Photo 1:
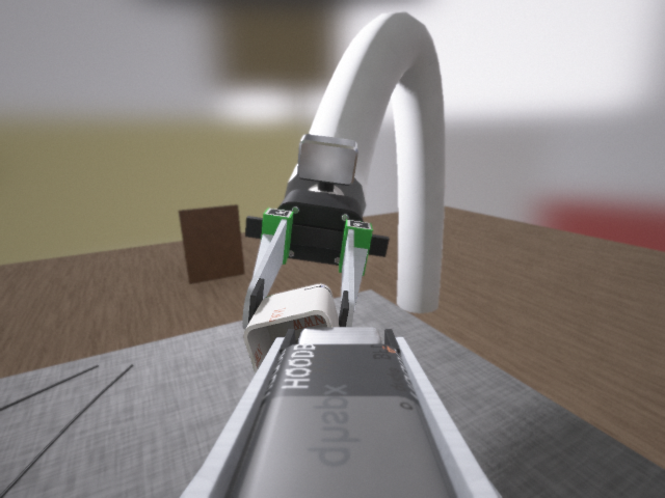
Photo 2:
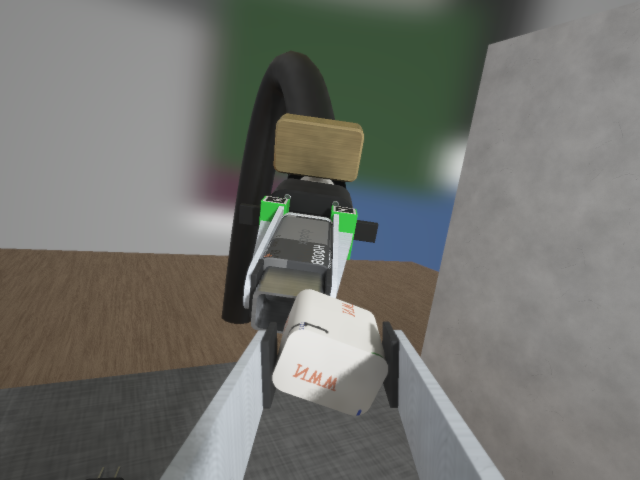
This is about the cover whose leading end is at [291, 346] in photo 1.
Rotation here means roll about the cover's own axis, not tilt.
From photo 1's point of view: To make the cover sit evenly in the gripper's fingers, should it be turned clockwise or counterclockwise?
clockwise
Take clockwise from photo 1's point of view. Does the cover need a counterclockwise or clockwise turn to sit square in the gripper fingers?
clockwise
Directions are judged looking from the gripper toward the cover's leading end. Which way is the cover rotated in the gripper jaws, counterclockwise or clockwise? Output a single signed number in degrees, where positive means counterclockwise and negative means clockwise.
-22.6
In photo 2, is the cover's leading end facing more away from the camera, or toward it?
away
